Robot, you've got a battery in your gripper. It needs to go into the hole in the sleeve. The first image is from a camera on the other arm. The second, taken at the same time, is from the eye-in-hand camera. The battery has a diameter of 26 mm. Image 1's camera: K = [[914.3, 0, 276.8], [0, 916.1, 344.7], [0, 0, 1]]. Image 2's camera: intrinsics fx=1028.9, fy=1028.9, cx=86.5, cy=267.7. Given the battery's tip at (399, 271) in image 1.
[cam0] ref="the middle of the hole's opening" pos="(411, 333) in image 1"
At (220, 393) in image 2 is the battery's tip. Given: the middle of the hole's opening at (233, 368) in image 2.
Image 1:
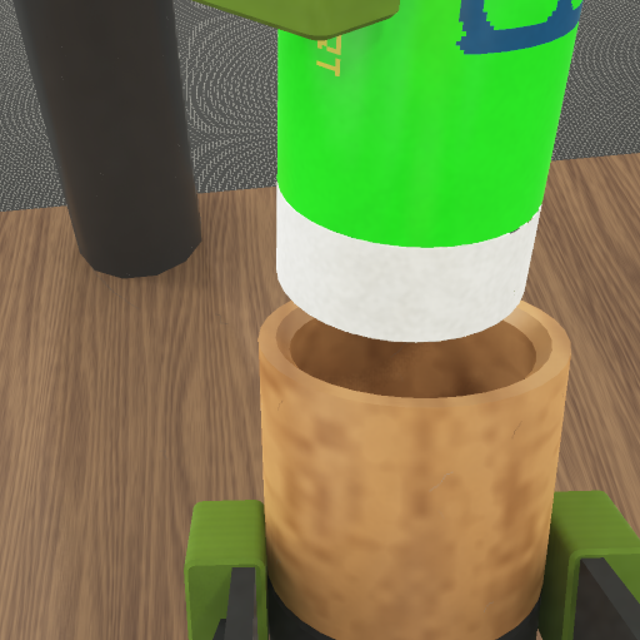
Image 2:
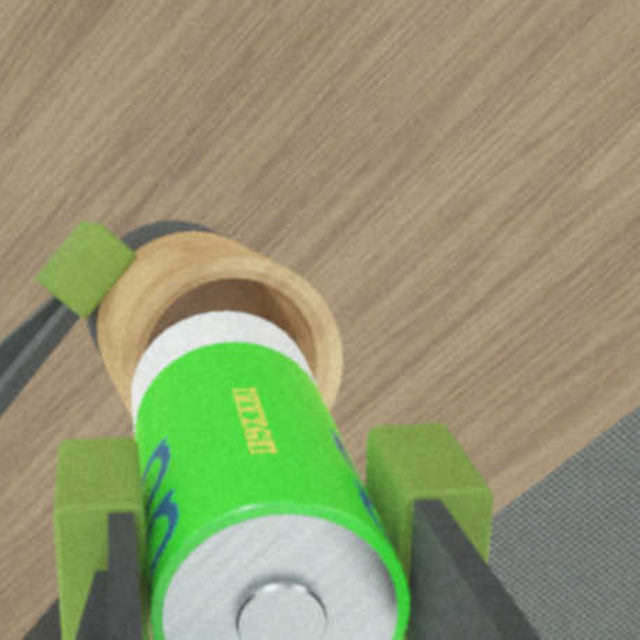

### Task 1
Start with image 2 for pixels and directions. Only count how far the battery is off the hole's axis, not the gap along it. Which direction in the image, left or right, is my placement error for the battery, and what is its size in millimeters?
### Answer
Left, 4 mm
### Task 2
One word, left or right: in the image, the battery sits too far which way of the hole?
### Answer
left
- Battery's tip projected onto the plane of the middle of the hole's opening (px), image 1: (396, 348)
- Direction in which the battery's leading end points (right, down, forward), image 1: [-0.01, 0.80, 0.60]
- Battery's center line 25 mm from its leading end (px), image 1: (423, 34)
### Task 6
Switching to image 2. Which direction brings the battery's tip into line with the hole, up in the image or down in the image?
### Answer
Up
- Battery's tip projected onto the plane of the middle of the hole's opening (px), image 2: (207, 377)
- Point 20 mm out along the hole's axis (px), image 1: (418, 159)
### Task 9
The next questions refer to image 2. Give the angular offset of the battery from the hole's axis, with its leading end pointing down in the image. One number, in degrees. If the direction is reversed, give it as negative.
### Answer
-10
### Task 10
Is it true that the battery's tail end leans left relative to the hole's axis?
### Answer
Yes
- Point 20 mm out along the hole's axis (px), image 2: (270, 405)
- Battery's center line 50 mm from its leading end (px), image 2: (279, 616)
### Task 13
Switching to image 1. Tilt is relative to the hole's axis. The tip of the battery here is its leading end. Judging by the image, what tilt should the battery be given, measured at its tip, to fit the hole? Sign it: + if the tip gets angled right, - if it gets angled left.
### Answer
3°
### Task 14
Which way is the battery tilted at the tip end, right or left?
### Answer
Left
